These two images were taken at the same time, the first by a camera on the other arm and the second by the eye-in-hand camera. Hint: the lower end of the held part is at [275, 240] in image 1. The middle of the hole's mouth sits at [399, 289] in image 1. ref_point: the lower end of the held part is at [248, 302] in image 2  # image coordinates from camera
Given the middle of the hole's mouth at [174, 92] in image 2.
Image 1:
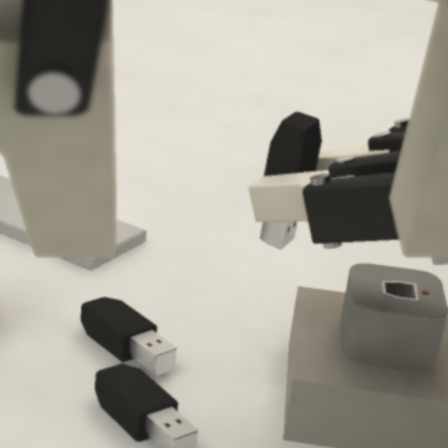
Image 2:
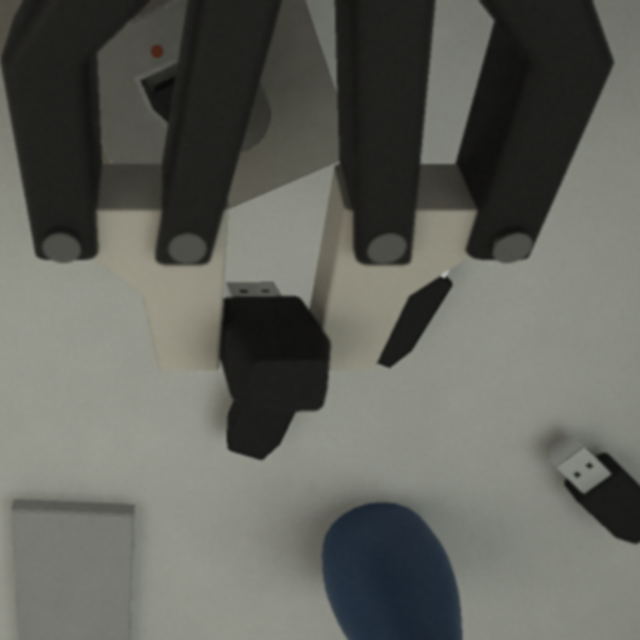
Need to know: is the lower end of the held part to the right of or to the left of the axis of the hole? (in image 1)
Left
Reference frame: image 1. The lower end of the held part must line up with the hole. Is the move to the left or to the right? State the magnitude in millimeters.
Right, 34.8 mm
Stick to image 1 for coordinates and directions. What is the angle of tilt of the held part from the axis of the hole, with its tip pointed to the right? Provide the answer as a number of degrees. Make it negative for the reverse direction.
-3
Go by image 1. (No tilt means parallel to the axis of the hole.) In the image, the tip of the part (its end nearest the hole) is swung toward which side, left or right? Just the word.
left
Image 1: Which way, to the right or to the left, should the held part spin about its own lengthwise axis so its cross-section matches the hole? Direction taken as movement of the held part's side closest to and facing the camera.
Right
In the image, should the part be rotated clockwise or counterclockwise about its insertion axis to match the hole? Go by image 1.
counterclockwise
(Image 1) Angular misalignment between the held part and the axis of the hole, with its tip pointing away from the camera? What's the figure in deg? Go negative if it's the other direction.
4
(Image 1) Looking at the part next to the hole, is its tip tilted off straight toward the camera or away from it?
Its tip is tilted off away from the camera.
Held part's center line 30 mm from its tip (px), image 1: [296, 140]
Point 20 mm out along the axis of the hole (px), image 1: [413, 222]
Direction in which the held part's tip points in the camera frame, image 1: [-0.11, 0.85, 0.52]
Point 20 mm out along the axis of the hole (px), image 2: [174, 112]
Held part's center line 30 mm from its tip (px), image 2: [280, 369]
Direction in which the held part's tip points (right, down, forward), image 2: [-0.05, -0.38, 0.93]
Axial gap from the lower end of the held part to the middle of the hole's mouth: 9.0 mm
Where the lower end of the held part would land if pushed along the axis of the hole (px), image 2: [244, 283]
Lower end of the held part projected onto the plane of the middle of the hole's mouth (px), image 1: [271, 269]
